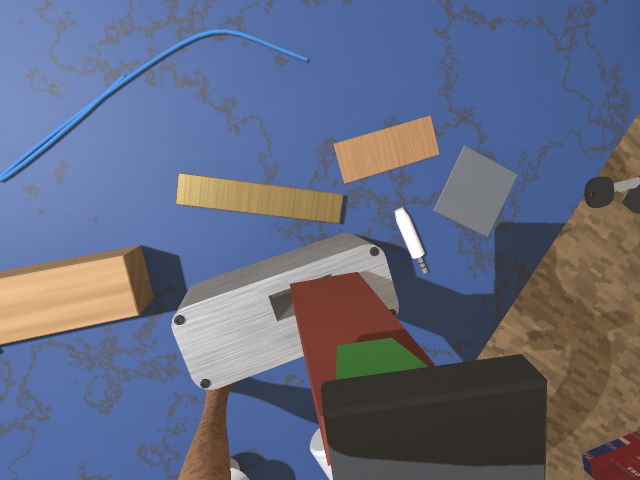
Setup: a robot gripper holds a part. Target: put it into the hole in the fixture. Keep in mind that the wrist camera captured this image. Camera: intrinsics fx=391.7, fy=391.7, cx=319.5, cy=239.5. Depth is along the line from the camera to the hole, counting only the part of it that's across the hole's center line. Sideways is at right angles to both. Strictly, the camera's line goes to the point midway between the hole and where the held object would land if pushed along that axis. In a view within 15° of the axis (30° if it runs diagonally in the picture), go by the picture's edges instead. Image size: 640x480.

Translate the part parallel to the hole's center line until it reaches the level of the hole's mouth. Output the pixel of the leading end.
(322, 285)

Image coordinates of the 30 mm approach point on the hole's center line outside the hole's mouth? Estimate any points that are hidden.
(313, 316)

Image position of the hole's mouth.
(304, 297)

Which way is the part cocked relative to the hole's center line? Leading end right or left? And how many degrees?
3 deg right

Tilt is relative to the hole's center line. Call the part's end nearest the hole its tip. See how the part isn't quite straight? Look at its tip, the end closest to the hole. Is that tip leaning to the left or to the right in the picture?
Right

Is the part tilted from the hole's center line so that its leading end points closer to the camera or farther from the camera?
Closer

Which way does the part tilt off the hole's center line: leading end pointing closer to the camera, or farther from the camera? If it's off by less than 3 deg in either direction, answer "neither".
neither

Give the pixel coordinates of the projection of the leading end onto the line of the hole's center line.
(306, 302)

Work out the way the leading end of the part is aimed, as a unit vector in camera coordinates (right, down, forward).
[-0.15, -0.21, 0.97]

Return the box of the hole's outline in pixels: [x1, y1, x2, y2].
[268, 273, 339, 321]

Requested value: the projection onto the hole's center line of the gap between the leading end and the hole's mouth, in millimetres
9.4

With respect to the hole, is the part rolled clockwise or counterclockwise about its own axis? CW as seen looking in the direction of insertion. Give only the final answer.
Clockwise

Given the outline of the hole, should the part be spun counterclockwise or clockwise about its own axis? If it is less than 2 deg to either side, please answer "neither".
Counterclockwise

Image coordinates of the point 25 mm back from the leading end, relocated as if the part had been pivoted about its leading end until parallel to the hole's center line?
(335, 305)

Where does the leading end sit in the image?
(325, 290)
